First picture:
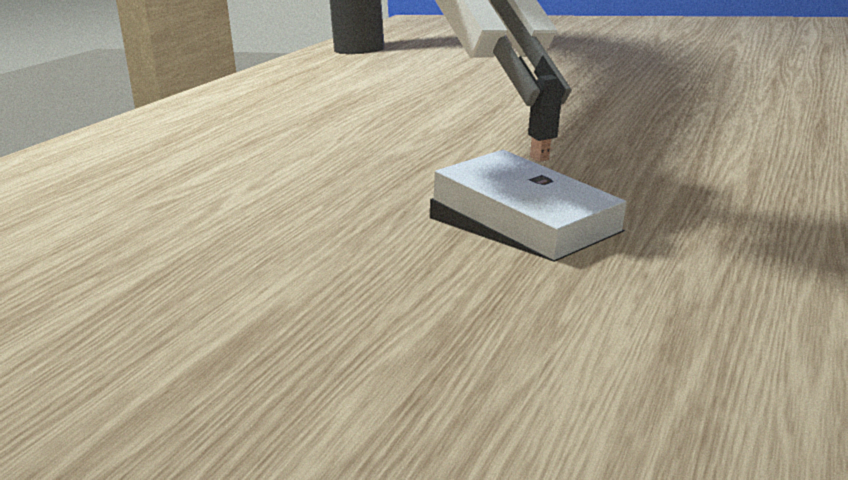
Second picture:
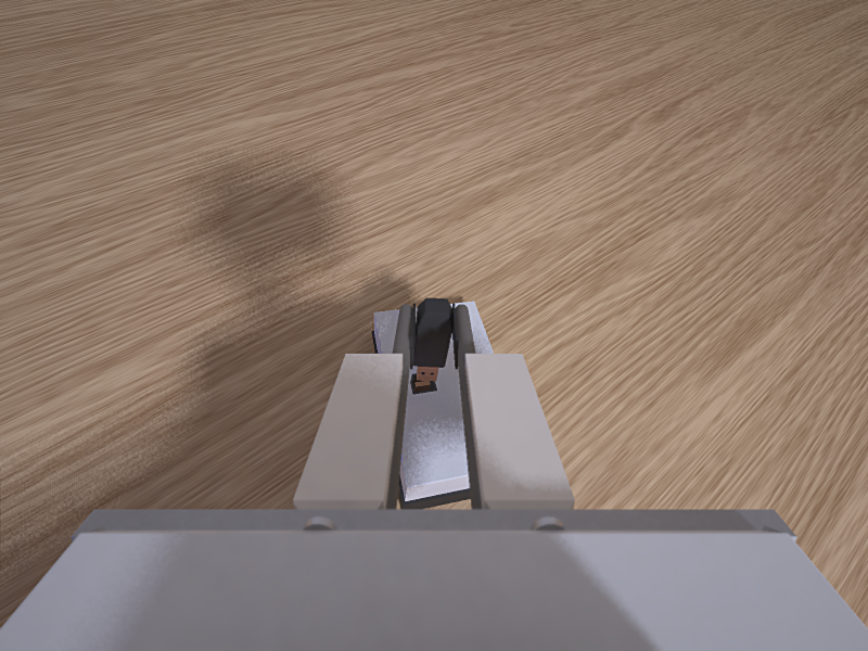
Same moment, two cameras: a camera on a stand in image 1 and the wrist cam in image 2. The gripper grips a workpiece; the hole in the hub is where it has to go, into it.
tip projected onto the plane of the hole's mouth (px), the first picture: [538, 178]
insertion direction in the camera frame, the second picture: [-0.09, 0.62, 0.78]
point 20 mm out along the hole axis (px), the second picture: [426, 356]
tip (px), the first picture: [540, 158]
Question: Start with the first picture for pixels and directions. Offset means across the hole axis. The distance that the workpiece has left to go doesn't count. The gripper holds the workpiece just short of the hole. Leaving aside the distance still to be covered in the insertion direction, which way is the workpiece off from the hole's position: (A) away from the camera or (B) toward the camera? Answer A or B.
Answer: A
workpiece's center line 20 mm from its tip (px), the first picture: [544, 121]
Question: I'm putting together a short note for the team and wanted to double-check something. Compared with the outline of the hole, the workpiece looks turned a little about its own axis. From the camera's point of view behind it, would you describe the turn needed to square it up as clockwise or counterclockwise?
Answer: Counterclockwise
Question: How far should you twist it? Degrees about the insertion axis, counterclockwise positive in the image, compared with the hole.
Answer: +13
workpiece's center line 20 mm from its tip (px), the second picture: [430, 344]
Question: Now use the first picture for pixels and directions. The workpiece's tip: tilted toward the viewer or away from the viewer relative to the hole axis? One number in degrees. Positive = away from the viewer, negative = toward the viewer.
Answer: 0
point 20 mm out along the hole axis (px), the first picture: [545, 143]
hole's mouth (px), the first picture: [541, 180]
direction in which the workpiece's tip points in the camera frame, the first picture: [-0.03, 0.88, 0.47]
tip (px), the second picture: [426, 373]
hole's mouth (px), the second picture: [422, 382]
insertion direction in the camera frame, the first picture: [-0.03, 0.88, 0.47]
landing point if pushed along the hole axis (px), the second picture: [424, 387]
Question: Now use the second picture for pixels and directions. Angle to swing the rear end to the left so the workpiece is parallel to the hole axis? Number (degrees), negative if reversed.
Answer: 0
